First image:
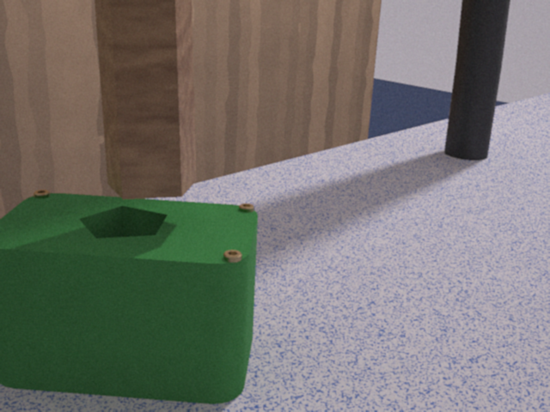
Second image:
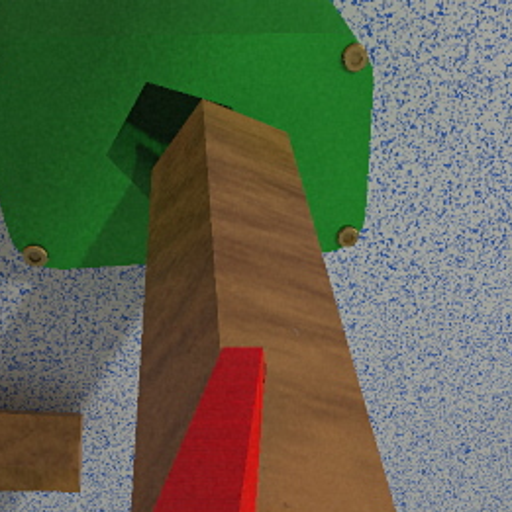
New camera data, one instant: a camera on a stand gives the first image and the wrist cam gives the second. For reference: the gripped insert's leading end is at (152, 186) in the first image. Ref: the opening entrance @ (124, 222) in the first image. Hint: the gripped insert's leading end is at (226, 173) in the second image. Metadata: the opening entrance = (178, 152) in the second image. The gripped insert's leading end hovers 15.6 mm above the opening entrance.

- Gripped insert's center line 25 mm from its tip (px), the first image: (149, 123)
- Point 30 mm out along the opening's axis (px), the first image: (122, 149)
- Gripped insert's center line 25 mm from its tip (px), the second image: (231, 216)
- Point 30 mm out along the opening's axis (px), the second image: (183, 203)
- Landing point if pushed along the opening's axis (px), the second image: (221, 148)
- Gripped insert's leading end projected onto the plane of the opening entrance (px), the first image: (153, 223)
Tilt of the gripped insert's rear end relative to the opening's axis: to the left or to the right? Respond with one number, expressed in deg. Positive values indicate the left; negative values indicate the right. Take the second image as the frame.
+2
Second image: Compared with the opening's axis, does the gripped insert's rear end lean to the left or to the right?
Left
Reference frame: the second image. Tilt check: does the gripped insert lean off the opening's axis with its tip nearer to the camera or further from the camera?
Further
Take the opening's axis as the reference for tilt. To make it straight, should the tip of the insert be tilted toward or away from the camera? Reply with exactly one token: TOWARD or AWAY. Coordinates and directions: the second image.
TOWARD
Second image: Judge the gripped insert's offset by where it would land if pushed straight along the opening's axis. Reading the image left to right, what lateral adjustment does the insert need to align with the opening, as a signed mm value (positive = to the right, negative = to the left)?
-11.5 mm
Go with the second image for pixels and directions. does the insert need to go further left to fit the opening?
yes
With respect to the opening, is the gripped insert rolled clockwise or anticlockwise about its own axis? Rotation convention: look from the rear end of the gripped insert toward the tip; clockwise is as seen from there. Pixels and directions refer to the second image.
Clockwise
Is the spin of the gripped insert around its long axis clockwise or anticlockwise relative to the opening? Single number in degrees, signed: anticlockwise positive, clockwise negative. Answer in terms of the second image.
-5
